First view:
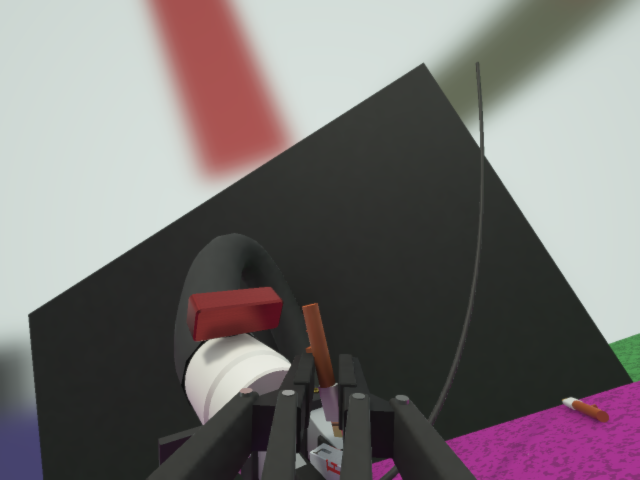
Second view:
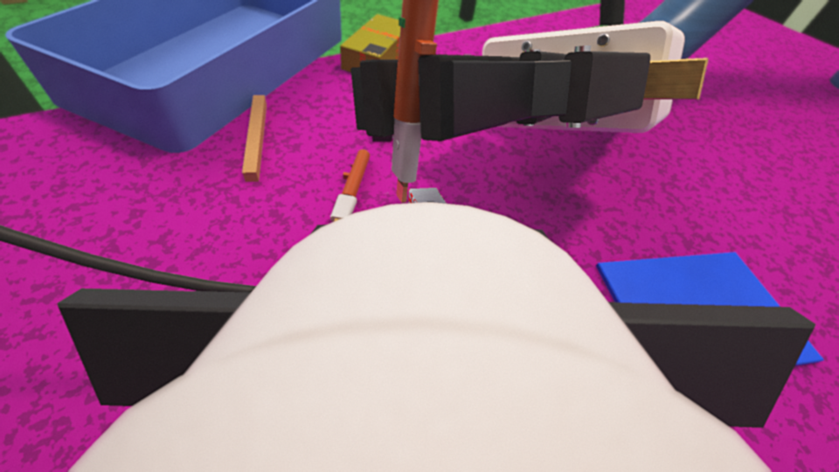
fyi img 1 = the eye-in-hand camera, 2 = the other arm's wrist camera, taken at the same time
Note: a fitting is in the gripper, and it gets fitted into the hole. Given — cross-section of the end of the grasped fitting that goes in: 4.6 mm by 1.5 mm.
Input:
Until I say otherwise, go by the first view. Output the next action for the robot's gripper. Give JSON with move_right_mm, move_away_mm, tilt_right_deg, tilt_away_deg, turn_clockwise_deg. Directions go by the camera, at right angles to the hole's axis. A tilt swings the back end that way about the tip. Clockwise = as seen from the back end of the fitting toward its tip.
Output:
{"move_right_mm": -6.5, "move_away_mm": -6.9, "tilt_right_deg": 8, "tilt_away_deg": -3, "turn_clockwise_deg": 12}

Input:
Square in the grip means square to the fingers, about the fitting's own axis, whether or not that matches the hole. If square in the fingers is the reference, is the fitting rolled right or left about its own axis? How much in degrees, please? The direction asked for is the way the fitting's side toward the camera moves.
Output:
left, 30.0°

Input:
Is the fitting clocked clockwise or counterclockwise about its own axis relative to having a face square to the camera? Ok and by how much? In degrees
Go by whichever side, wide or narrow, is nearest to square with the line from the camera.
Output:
Hard to tell from this view: somewhere between 67.0° clockwise and 26.0° clockwise. I'd look again from closer, or from another side.
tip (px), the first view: (339, 436)
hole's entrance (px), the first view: (326, 451)
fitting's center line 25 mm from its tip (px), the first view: (327, 383)
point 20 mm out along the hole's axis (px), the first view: (322, 406)
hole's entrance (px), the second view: (431, 204)
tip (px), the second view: (401, 198)
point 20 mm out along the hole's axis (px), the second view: (435, 138)
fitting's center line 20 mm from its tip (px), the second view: (407, 133)
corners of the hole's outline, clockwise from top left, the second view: (426, 201), (433, 200), (437, 207), (430, 208)
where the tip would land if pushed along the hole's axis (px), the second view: (401, 206)
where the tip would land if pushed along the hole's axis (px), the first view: (339, 441)
